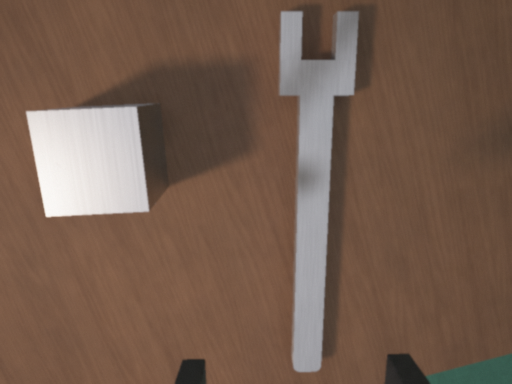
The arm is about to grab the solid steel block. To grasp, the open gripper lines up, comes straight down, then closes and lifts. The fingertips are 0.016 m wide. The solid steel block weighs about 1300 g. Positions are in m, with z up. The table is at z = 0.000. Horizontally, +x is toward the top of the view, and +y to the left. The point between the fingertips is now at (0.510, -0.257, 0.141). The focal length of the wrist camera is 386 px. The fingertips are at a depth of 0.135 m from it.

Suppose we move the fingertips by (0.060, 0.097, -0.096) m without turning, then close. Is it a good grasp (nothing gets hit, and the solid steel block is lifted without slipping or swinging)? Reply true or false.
true

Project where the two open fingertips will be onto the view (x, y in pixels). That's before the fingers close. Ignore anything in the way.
(41, 160) and (157, 158)

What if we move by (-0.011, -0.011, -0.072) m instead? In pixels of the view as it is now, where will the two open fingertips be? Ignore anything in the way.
(240, 299) and (356, 296)

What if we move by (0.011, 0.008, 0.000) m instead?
(181, 352) and (365, 347)
